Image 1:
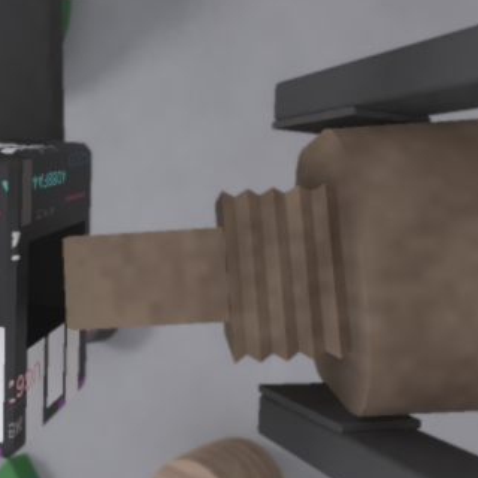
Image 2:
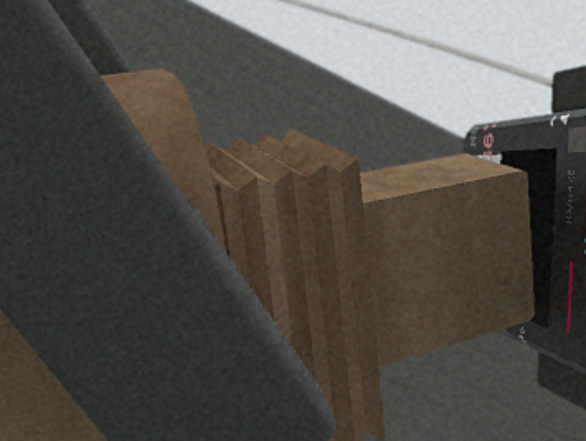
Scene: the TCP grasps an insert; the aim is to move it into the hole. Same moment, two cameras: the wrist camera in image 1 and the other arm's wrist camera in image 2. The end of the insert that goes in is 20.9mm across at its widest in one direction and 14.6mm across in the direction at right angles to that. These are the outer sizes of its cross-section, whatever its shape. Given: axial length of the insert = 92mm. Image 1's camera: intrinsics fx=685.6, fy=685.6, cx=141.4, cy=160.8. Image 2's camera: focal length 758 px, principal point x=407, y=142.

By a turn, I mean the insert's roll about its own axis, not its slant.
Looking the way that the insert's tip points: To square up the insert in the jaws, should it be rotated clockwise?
no
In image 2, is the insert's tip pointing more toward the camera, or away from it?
away
